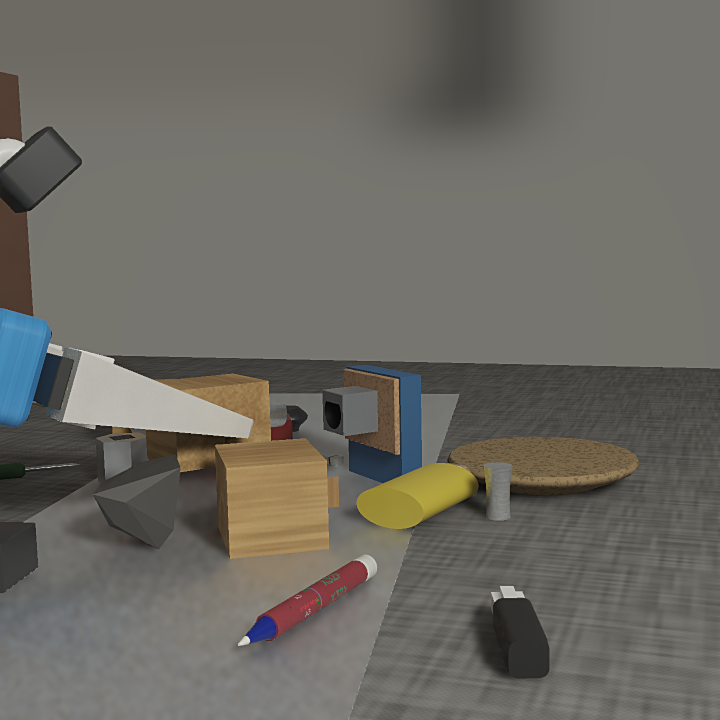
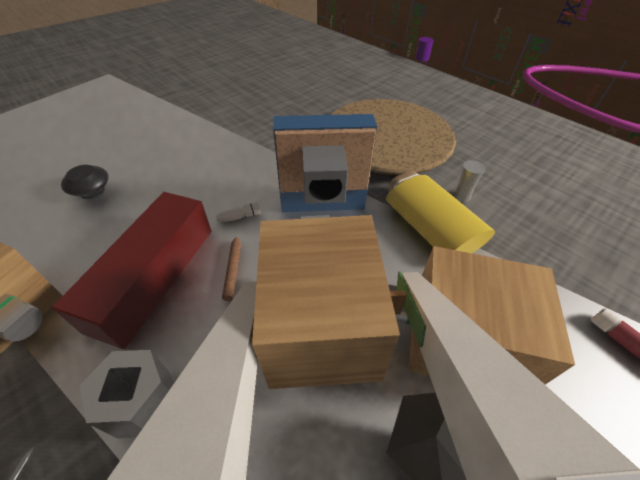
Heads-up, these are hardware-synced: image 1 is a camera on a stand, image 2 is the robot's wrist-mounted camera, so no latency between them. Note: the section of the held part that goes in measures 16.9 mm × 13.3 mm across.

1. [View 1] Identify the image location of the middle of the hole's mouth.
(332, 412)

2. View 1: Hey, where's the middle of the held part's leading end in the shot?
(280, 411)

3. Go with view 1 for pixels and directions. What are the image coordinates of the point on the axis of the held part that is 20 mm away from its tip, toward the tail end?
(247, 415)

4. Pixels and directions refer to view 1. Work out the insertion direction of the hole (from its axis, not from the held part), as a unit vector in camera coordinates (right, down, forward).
[0.85, -0.08, 0.52]

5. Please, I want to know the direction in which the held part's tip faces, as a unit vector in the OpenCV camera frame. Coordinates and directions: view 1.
[0.85, -0.08, 0.52]

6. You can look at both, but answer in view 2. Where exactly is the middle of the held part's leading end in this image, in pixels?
(315, 222)

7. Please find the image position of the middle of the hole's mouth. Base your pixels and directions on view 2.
(325, 187)

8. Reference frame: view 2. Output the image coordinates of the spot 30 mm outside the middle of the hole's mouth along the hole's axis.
(330, 227)

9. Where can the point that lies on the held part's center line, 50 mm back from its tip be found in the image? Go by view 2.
(322, 313)

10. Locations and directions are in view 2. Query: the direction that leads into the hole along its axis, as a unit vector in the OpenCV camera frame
[-0.07, -0.75, 0.66]

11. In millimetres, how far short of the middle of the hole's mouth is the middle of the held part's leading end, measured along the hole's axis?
29.3 mm

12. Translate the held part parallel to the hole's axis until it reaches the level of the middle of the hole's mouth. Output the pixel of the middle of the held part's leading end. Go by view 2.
(312, 183)

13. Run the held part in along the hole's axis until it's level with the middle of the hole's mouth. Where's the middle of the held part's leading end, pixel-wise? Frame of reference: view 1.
(326, 405)

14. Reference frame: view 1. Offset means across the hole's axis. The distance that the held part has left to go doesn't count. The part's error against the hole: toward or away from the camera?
Away

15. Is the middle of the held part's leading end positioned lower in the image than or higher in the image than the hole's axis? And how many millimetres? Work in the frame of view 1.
higher, 4.6 mm

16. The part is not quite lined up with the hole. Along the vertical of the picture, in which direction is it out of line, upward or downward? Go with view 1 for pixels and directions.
Upward
